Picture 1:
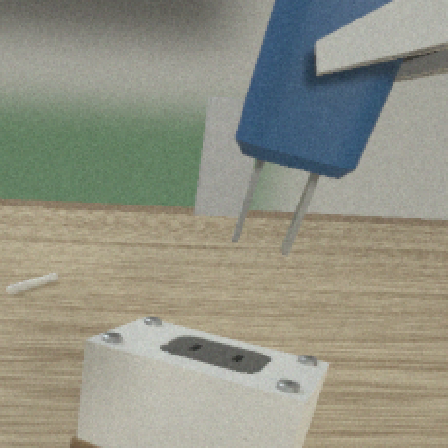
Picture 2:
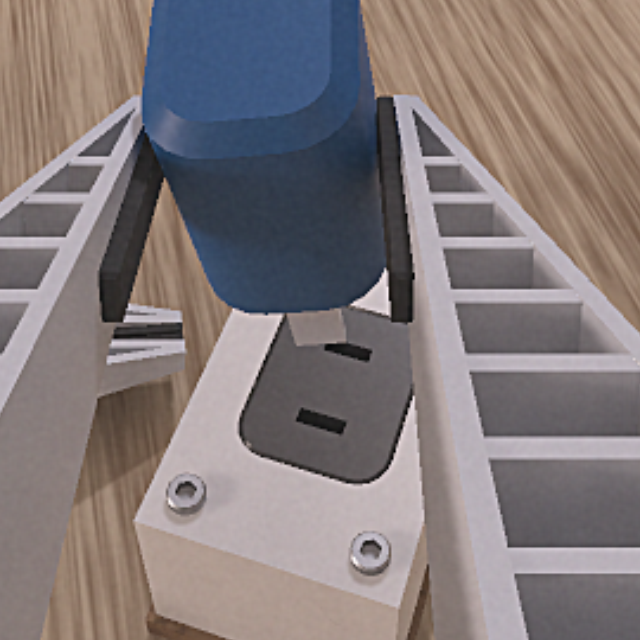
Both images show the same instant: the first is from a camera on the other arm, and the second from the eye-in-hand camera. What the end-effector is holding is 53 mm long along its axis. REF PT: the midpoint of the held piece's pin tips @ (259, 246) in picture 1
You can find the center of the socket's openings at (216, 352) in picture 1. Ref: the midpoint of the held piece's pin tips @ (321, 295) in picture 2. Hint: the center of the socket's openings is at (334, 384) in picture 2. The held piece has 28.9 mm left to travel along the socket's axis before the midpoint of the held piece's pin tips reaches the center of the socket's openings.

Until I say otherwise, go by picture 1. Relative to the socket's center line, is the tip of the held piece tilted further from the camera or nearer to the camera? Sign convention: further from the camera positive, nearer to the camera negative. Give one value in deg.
7

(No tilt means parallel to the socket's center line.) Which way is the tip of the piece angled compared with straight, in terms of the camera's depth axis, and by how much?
Away from the camera, 7°

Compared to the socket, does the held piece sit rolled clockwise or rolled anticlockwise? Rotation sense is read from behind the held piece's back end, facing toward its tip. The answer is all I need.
anticlockwise

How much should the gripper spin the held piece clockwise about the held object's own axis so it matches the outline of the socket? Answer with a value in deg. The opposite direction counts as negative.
18

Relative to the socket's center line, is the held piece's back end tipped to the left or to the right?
right

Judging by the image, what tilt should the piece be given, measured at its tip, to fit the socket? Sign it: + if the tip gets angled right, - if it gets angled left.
7°

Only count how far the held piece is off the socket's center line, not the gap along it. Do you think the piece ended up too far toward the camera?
Yes

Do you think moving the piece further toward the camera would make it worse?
Yes
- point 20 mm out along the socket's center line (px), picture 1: (232, 279)
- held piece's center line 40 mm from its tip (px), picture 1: (332, 43)
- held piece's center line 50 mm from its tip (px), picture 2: (252, 43)
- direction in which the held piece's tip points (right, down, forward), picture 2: [0.13, 0.63, 0.76]
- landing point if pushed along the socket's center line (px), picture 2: (322, 413)
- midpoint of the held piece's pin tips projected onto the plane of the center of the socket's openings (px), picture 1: (233, 357)
